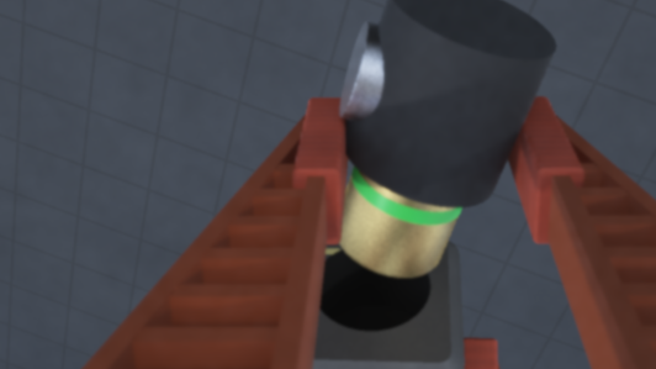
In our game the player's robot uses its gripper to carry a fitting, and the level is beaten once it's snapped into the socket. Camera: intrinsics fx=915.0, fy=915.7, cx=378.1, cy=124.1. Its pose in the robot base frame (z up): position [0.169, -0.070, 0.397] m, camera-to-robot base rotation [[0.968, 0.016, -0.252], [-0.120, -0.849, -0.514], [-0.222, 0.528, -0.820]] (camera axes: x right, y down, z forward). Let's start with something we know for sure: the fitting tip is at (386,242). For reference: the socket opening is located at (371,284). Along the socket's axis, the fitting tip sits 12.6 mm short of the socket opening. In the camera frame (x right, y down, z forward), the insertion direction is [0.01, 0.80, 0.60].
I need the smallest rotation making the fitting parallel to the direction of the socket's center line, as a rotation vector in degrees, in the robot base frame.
[12, -3, 15]
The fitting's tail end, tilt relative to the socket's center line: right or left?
right
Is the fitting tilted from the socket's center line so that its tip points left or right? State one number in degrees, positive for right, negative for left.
-18
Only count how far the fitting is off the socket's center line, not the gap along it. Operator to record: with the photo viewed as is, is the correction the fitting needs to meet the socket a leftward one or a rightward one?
Leftward
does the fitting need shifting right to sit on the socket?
no
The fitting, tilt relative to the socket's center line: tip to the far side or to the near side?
near side
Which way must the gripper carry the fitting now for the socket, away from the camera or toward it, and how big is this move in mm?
Away from the camera, 1 mm.
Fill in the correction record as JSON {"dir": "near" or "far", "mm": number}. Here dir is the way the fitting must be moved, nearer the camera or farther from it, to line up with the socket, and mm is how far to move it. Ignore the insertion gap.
{"dir": "far", "mm": 1}
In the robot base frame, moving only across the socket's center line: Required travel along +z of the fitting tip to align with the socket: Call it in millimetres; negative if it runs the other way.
-1
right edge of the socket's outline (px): (430,284)
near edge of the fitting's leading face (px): (389,275)
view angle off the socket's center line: 43°
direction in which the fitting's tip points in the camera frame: [-0.30, 0.84, 0.45]
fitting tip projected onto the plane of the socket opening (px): (386,290)
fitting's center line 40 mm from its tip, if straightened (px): (386,56)
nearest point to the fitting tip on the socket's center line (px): (370,237)
